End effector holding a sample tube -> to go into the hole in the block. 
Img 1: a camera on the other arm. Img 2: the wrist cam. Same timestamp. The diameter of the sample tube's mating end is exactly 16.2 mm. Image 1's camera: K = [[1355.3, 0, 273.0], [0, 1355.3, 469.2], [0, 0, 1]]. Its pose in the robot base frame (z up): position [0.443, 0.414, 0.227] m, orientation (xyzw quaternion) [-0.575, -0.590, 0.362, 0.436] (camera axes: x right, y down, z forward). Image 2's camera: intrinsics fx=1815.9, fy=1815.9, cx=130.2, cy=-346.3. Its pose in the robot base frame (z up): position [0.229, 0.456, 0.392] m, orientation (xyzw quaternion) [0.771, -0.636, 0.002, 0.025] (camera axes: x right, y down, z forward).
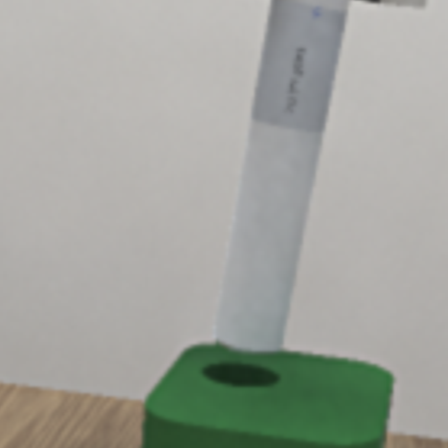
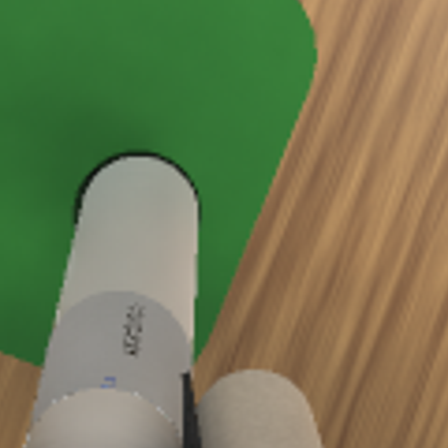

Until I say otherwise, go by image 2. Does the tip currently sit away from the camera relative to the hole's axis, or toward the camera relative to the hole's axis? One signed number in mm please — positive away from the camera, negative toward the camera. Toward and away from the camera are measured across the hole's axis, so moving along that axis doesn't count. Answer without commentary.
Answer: -3.1
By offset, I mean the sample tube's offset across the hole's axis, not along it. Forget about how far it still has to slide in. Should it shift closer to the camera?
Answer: No
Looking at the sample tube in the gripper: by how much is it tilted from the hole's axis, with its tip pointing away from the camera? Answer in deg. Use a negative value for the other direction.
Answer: +1
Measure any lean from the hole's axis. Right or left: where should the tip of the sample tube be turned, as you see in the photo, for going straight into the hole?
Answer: left
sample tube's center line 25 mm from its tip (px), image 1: [266, 236]
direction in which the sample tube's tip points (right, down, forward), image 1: [-0.18, 0.92, 0.34]
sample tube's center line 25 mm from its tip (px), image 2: [130, 279]
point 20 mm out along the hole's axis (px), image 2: [143, 265]
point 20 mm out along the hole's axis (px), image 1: [248, 290]
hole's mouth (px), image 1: [240, 374]
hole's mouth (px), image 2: [137, 214]
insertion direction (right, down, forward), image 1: [-0.10, 0.93, 0.36]
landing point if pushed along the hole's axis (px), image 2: [138, 192]
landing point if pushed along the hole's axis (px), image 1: [243, 379]
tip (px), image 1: [246, 344]
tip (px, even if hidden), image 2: [140, 211]
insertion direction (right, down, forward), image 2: [-0.04, -0.04, 1.00]
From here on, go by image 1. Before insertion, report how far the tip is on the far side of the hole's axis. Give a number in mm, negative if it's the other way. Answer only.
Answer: -3.1
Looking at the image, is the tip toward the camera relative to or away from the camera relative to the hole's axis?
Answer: toward
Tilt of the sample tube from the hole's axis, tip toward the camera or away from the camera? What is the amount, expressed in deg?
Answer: 1 degree toward
